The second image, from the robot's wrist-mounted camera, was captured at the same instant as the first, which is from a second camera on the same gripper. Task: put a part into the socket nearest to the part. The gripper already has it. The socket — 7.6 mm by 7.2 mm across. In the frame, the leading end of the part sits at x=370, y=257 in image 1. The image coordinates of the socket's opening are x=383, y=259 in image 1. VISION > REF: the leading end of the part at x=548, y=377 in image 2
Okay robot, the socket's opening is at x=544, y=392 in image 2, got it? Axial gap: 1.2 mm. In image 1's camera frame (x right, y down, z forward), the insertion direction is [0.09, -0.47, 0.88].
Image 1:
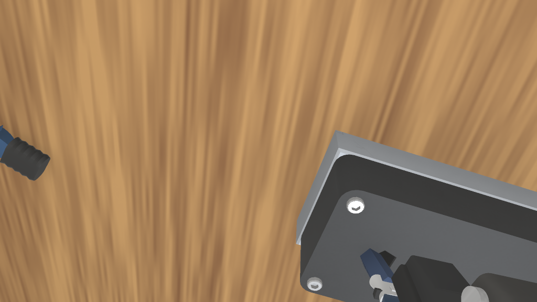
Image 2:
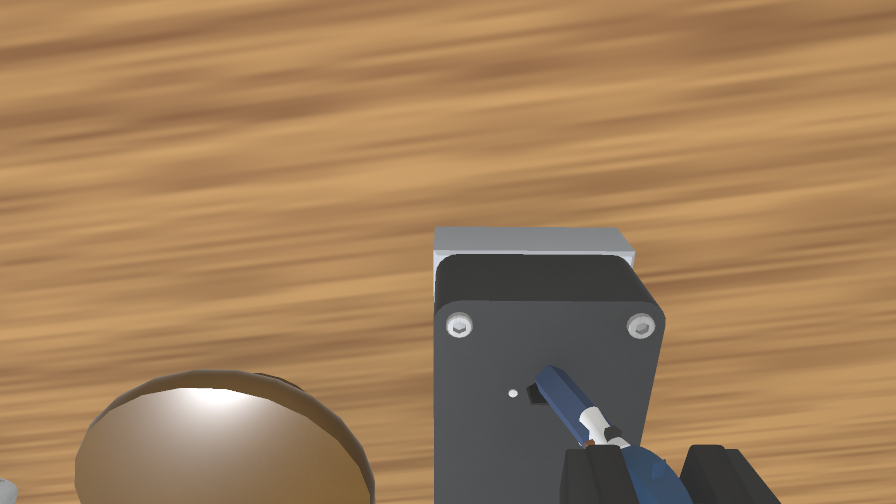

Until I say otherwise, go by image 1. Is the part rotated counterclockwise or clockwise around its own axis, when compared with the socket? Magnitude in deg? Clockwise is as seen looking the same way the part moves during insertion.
counterclockwise, 4°
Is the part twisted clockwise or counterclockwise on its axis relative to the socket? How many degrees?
counterclockwise, 4°
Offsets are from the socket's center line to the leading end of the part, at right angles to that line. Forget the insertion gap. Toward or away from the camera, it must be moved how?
Away from the camera
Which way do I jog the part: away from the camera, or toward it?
away
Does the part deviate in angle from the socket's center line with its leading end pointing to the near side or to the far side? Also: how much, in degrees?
far side, 16°
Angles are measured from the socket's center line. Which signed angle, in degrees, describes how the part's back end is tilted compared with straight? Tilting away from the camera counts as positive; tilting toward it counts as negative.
-16°
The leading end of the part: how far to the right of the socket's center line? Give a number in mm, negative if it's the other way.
-4.3
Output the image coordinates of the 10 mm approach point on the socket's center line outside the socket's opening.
x=389, y=282
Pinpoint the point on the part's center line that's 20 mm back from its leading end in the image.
x=389, y=290
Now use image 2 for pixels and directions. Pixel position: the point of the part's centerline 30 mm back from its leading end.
x=635, y=482
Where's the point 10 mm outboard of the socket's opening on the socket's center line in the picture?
x=552, y=424
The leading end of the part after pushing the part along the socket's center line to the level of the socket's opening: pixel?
x=547, y=373
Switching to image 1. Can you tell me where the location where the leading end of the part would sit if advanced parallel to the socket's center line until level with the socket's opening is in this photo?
x=369, y=255
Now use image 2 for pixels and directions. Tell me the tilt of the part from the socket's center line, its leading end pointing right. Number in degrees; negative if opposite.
-19
